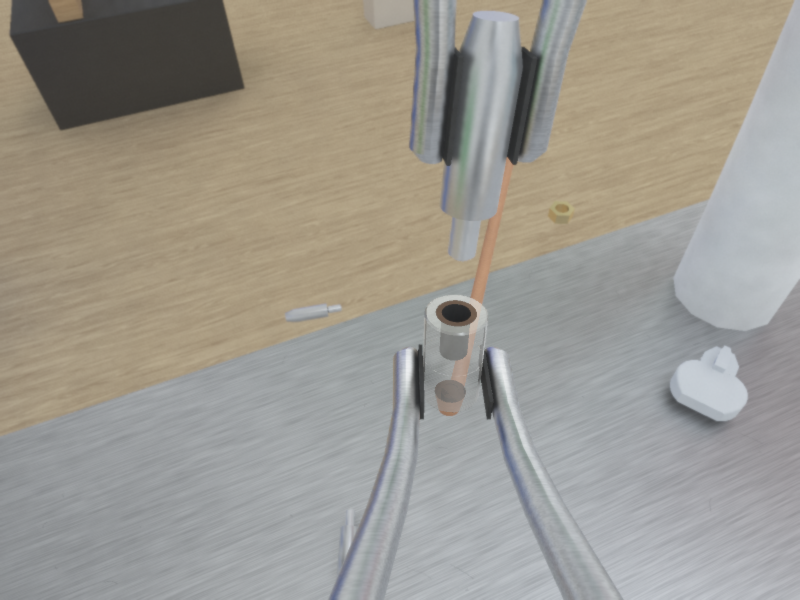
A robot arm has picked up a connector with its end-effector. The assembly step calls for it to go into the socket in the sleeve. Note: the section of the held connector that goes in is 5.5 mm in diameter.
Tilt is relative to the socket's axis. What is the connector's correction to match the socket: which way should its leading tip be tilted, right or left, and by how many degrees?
Right, 3 degrees
